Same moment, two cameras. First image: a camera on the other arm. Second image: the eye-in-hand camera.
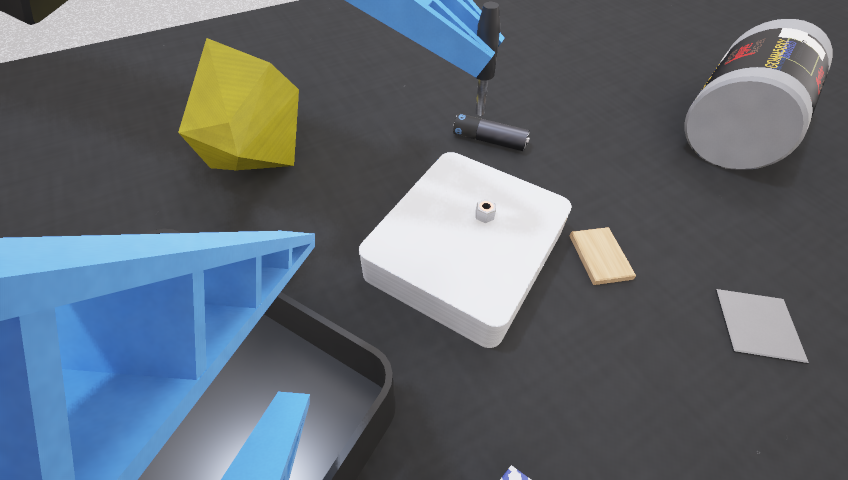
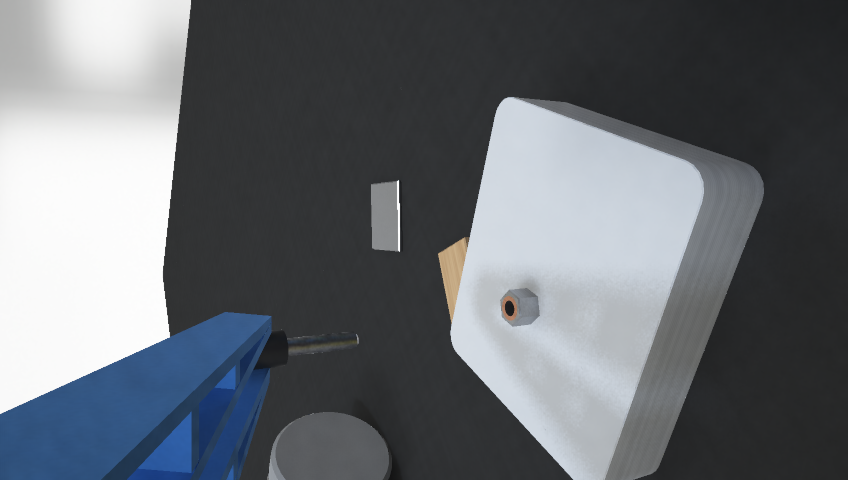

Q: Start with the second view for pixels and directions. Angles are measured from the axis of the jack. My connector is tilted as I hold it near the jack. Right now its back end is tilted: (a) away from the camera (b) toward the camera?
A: b
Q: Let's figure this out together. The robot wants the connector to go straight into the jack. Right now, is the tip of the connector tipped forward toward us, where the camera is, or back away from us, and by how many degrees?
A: Back away from us, 2 degrees.
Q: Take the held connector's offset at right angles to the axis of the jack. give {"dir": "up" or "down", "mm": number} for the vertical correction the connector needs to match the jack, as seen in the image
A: {"dir": "up", "mm": 3.4}
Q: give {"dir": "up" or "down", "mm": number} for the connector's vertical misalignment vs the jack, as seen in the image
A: {"dir": "down", "mm": 3.4}
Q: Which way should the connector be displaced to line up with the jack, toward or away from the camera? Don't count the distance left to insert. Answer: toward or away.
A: away
